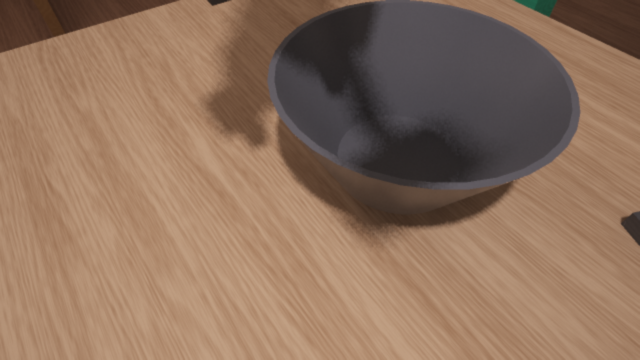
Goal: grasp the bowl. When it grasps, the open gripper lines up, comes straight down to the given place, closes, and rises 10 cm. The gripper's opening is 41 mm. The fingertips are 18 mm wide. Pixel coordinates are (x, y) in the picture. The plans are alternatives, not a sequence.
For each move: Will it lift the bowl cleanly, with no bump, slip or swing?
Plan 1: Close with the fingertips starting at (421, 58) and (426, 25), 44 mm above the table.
No
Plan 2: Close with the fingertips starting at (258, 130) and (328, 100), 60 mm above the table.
No
